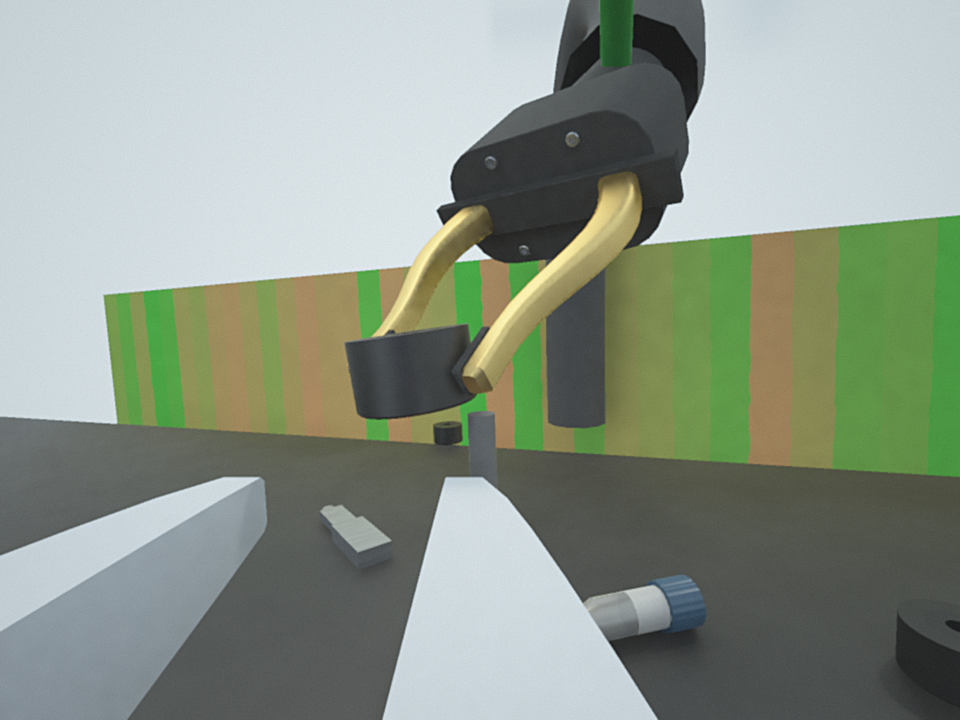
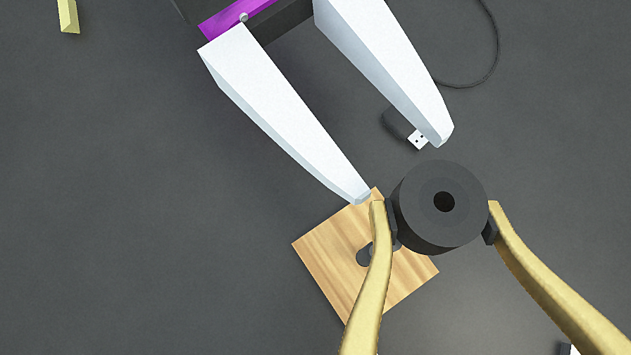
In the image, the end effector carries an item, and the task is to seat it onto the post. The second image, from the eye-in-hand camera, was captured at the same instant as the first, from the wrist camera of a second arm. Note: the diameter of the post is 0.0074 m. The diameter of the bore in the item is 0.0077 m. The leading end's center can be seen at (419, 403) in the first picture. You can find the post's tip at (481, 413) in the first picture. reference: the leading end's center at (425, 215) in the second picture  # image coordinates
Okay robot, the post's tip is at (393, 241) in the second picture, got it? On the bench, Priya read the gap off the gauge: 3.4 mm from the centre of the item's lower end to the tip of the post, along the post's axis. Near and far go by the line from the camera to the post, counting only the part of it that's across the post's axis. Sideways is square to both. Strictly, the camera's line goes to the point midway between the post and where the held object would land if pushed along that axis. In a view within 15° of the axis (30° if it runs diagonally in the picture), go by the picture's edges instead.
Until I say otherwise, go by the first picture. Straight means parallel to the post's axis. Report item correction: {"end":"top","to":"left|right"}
{"end":"top","to":"right"}
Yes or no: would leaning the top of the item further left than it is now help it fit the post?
no
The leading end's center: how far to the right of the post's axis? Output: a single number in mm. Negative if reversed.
-16.3
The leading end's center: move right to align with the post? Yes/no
Yes
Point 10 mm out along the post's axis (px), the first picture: (479, 376)
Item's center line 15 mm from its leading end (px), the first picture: (409, 348)
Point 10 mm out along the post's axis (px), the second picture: (398, 239)
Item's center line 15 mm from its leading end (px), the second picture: (439, 204)
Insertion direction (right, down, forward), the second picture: [0.00, 0.26, 0.96]
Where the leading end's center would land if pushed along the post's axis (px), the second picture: (423, 216)
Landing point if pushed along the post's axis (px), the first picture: (419, 416)
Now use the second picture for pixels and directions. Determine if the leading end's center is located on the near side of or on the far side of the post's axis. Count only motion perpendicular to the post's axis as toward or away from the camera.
Far side
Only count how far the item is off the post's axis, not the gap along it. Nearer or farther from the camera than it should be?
farther
